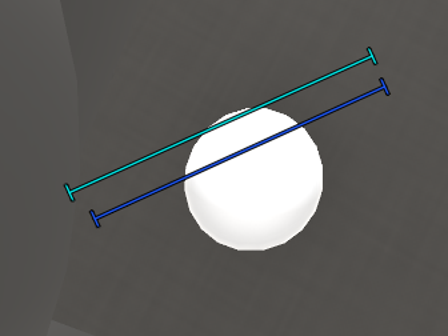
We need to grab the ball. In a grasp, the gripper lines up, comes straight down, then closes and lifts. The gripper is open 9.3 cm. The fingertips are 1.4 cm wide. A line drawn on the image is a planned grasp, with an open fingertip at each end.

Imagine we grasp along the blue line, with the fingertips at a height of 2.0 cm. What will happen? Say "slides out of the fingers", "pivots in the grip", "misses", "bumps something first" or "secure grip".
secure grip
